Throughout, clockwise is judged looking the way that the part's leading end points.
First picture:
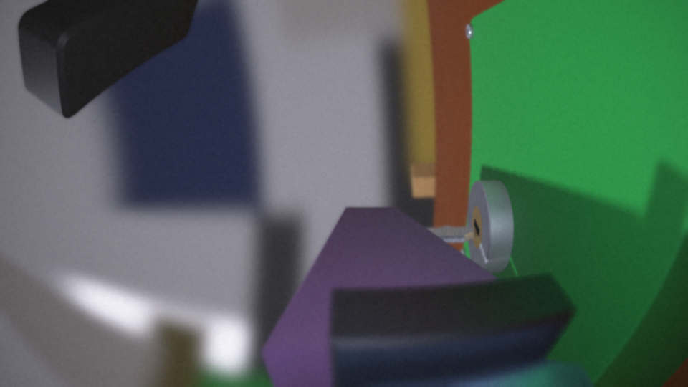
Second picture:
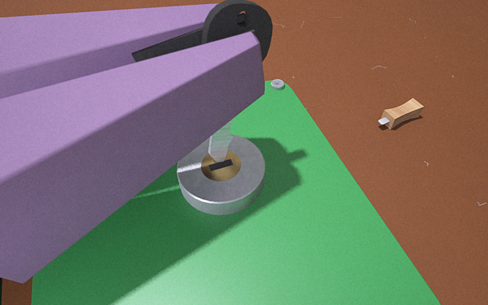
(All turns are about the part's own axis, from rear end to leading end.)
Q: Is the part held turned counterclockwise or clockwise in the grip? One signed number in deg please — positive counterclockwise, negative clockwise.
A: 1
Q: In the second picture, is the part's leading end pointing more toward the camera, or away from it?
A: away
